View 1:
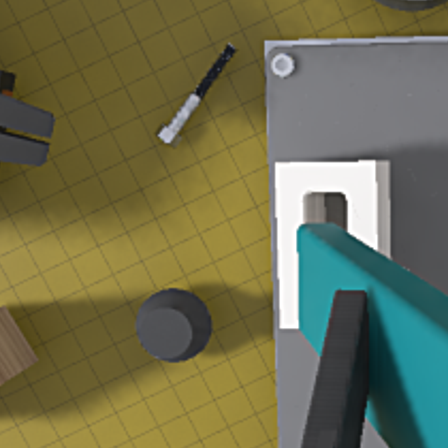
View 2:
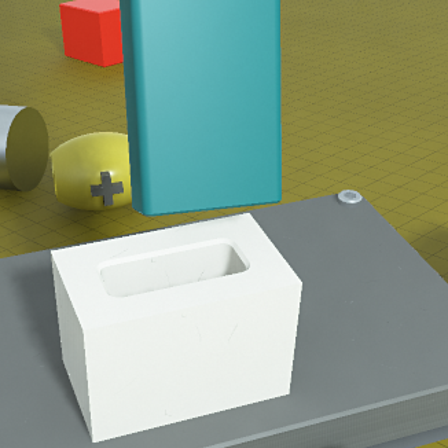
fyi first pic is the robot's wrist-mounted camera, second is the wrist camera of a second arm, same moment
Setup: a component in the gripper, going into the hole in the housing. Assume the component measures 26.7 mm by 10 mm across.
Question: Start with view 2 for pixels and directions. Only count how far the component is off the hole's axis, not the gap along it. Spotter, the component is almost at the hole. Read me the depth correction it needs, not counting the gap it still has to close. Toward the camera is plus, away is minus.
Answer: +2 mm

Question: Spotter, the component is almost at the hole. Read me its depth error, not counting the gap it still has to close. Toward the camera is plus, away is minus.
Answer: -2 mm

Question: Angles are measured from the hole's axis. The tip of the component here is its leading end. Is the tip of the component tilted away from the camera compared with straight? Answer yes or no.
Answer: no

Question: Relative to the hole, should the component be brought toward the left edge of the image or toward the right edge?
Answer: It should be brought toward the left edge.

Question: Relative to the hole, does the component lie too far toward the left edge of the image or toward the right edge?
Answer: It lies too far toward the right edge.

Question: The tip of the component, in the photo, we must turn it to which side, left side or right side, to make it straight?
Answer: left

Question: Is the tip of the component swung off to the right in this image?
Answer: Yes.
